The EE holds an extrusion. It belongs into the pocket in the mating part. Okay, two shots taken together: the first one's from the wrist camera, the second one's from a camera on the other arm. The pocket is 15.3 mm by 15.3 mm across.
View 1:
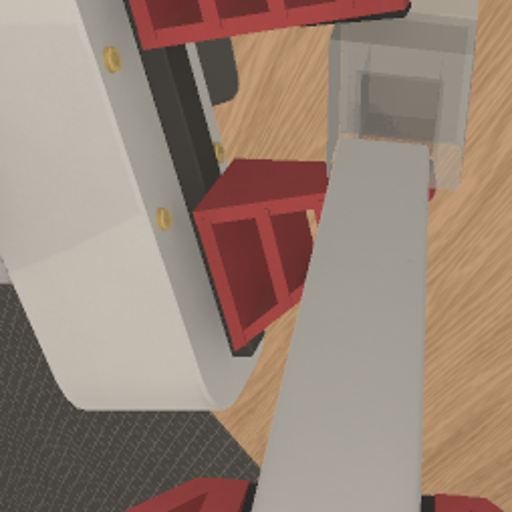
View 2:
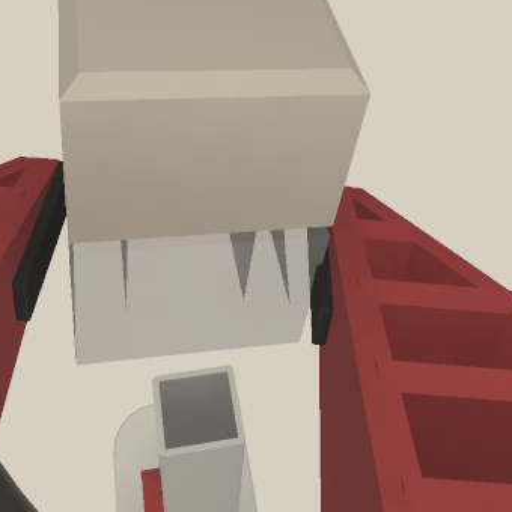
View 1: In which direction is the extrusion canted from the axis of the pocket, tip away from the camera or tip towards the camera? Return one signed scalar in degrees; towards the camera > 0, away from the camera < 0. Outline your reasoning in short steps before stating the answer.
If it were straight, the extrusion would be seen about 26° from end-on
It's seen about 21° from end-on
Its back end leans 26 - 21 = 5° towards the camera, so its tip points away from the camera
Answer: -5
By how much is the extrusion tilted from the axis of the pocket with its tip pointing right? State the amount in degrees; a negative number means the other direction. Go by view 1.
-2
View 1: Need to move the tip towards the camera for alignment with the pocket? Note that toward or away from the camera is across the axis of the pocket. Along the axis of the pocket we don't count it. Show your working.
View 1: tip at [381, 185], pocket at [397, 118]
View 2: tip at [197, 408], pocket at [178, 264]
Let g be the gap along the axis, d the offset away from view 1's camera, and s the offset to the right in view 1
s ≈ -0.3 mm
In view 1 it looks 10.9 mm out along the axis: 0.39 g + 0.92 d = 10.9
In view 2 it looks 25.0 mm out along the axis: 0.62 g + 0.25 d - 0.74 s = 25.0
Solving: g = 42.4 mm, d = -6.1 mm
Answer: No
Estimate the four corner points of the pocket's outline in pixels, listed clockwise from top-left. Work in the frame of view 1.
[360, 76], [438, 84], [431, 159], [357, 150]
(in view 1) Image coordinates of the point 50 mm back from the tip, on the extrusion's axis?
[363, 332]
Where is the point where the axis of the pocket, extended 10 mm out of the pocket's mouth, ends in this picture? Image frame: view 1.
[393, 139]
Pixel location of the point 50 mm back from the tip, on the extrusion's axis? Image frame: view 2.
[198, 509]
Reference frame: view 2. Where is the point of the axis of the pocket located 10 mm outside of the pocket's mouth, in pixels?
[175, 307]
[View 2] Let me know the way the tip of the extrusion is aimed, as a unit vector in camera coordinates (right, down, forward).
[0.06, -0.70, -0.72]
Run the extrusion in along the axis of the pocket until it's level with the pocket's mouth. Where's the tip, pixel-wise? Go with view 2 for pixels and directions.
[219, 259]
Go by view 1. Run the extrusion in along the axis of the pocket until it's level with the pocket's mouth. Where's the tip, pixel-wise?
[401, 90]
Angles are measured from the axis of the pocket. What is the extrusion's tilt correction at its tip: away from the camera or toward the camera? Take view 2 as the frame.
The tip needs 3° away from the camera.
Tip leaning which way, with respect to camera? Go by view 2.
Toward the camera.
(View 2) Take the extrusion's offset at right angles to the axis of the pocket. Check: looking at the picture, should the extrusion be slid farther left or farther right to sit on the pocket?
Farther left
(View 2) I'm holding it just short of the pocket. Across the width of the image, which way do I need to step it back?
To the left.
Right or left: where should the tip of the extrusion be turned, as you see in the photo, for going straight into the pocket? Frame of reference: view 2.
right
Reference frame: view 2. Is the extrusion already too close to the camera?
No
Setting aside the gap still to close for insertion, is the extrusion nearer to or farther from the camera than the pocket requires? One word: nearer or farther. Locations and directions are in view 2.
farther
